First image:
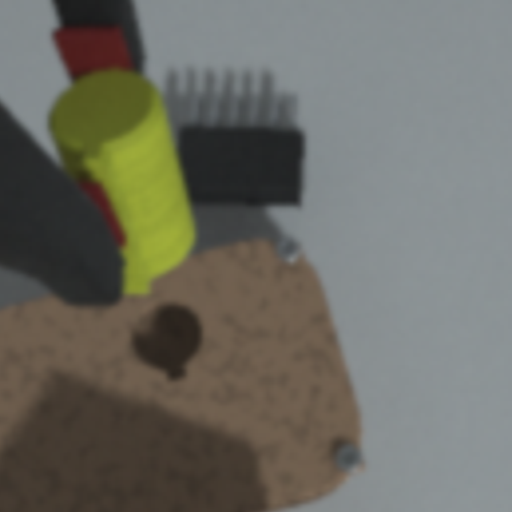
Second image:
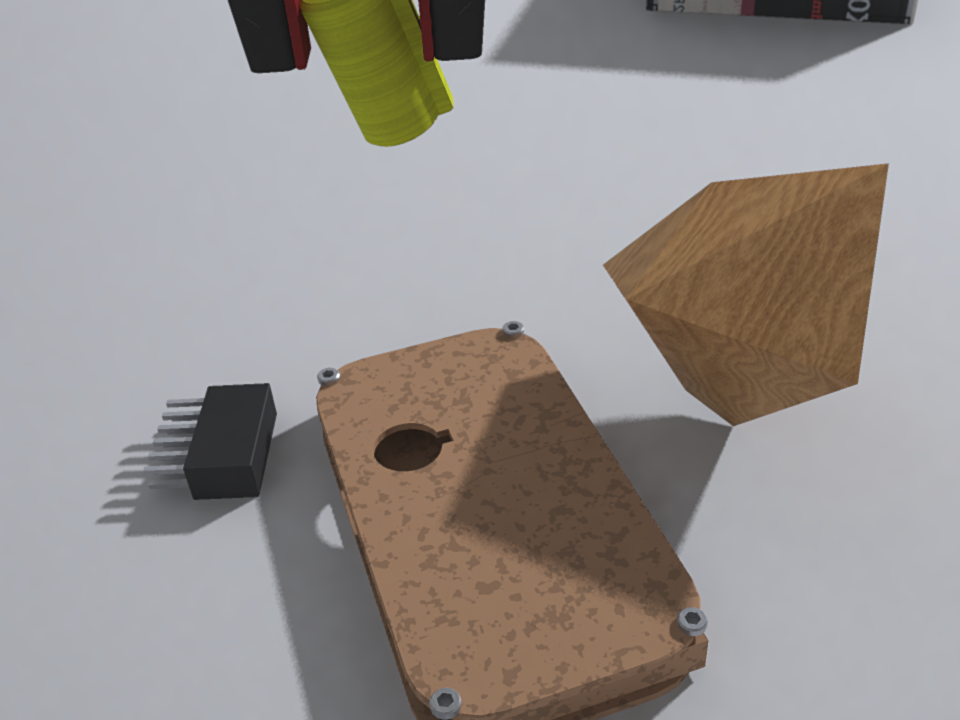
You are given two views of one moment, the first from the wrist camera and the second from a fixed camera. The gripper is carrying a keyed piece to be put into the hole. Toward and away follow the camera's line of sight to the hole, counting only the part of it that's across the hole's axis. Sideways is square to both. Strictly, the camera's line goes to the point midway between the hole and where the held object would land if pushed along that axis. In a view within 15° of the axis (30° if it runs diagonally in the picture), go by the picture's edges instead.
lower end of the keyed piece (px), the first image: (144, 240)
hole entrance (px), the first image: (166, 335)
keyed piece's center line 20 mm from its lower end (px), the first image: (119, 159)
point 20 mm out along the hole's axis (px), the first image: (154, 309)
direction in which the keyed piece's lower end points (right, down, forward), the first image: [0.06, 0.49, 0.87]
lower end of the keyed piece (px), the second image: (403, 124)
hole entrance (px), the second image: (407, 446)
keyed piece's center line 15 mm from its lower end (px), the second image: (374, 60)
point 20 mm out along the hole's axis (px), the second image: (398, 384)
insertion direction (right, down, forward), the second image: [0.06, 0.77, 0.63]
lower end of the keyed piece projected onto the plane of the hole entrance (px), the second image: (438, 422)
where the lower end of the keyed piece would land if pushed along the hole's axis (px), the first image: (199, 366)
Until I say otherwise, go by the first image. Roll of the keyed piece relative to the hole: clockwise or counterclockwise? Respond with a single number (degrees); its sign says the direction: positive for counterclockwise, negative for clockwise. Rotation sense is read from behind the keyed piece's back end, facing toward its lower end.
-17
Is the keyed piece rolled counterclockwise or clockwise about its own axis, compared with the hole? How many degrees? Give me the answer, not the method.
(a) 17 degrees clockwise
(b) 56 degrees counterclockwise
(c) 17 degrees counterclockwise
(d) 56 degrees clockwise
a
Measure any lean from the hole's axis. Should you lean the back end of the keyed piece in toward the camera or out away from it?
toward
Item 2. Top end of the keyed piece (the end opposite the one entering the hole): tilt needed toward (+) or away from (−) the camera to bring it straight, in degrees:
16°
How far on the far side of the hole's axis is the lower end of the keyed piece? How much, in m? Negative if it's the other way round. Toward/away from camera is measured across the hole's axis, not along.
-0.0103
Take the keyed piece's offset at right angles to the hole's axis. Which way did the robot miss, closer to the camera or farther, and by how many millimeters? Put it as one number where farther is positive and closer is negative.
-10.3 mm
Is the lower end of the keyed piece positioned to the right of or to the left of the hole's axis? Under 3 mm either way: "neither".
right
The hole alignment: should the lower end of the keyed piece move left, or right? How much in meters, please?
0.0038 m left
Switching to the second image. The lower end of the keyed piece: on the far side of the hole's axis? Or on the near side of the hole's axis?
far side
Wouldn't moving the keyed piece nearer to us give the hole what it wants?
Yes
